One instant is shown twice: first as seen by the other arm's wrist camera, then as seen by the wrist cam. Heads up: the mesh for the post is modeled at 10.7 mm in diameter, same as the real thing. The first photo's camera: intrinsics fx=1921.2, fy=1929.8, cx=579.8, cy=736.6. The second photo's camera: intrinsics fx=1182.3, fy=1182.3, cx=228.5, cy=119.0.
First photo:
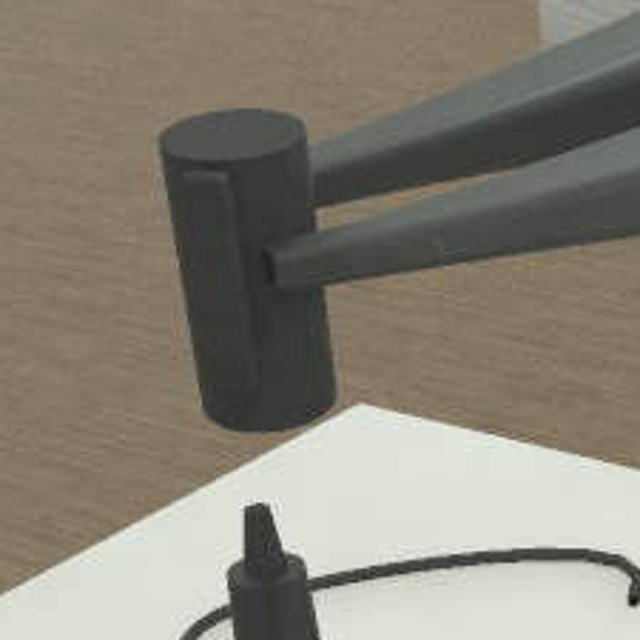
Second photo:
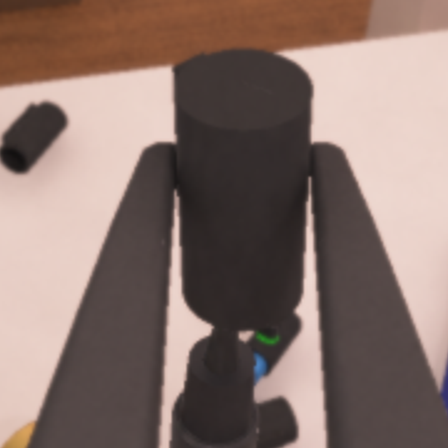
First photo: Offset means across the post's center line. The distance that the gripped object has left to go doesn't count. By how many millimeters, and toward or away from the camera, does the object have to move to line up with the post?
3 mm toward the camera.

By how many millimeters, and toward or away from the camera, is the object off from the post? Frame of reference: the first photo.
3 mm away from the camera.

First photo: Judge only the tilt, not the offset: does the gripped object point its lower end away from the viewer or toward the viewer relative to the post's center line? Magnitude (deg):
5° away

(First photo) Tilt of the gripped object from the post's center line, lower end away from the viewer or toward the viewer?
away
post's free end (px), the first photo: [256, 509]
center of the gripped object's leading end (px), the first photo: [270, 402]
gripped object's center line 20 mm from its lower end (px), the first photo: [247, 237]
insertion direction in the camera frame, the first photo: [0.06, 0.84, 0.53]
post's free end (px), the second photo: [226, 322]
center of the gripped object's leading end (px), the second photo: [242, 287]
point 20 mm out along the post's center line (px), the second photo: [237, 216]
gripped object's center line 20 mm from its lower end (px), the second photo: [243, 167]
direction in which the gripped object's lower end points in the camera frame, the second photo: [0.00, 0.80, 0.61]
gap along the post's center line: 12 mm
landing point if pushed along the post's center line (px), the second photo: [235, 347]
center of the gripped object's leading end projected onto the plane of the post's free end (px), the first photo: [284, 494]

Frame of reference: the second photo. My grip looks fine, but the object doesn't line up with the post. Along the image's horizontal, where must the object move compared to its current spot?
To the left of it.

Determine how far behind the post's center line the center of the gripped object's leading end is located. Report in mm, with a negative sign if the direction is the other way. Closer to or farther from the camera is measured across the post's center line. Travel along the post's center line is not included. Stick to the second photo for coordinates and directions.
-4

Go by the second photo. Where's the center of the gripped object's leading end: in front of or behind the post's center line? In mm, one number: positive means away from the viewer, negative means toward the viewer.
-4
